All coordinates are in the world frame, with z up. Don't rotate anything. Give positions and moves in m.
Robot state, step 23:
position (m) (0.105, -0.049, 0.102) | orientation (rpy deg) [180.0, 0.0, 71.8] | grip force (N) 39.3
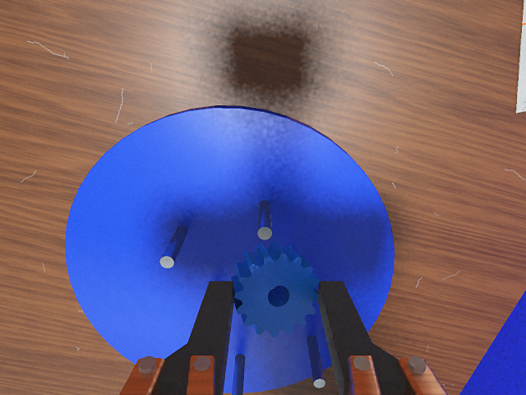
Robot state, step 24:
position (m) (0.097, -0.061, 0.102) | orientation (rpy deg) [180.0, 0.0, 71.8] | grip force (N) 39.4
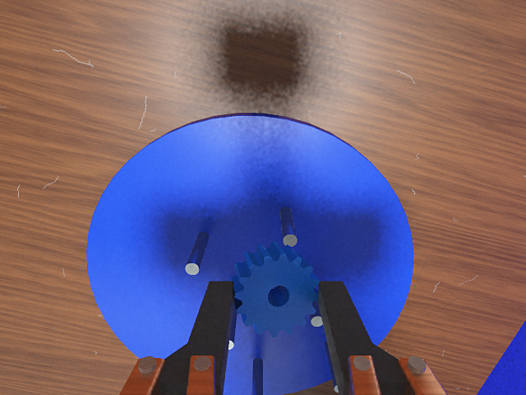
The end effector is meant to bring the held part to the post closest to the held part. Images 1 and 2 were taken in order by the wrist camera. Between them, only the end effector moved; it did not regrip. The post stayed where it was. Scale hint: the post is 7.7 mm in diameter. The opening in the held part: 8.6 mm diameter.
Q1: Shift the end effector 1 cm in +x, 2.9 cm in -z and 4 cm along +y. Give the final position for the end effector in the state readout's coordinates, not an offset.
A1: (0.107, -0.021, 0.073)
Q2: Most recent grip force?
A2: 39.4 N
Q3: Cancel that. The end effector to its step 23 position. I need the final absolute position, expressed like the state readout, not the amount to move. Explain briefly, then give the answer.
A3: Now at (0.097, -0.061, 0.102)
Move by (0.008, 0.012, 0.000)
x: 0.097 + 0.008 = 0.105
y: -0.061 + 0.012 = -0.049
z: 0.102 + 0.000 = 0.102
=> (0.105, -0.049, 0.102)
